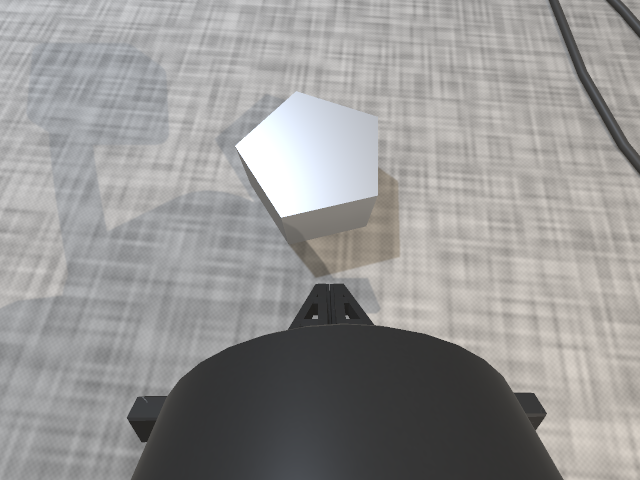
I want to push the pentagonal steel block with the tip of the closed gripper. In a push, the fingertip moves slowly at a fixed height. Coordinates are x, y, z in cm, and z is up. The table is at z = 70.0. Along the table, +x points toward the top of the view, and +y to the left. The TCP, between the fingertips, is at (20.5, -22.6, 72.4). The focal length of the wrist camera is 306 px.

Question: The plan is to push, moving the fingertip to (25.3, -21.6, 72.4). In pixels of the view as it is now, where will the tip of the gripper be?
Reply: (305, 181)

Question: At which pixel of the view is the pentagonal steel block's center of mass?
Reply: (314, 171)

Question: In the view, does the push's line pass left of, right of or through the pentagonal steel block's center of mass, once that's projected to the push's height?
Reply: Left of it

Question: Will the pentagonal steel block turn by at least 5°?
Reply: Yes
